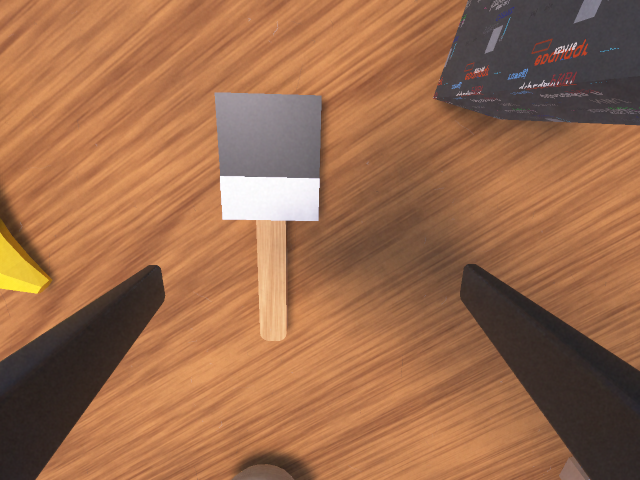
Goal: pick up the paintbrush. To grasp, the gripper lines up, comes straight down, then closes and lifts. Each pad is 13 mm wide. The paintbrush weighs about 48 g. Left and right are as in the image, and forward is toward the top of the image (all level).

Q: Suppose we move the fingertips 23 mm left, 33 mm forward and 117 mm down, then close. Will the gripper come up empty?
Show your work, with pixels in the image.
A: Open fingertips: (194, 143) and (354, 143)
Their height above the table: 3 mm
Way in: clear.
The fingers overlap it by 9 mm from their tips.
Width at the pads: 57 mm
Once gripped, the pads press on it head-on.
Weight: about 48 g
Center of mass: (271, 203), 35 mm horizontally from the middle of where it's gripped
The pads can hold that.
Answer: No

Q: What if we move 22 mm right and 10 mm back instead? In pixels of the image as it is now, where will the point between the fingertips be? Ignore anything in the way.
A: (382, 307)

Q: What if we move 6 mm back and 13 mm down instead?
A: (313, 280)

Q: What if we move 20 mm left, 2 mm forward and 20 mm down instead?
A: (257, 252)

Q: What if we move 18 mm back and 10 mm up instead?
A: (314, 349)
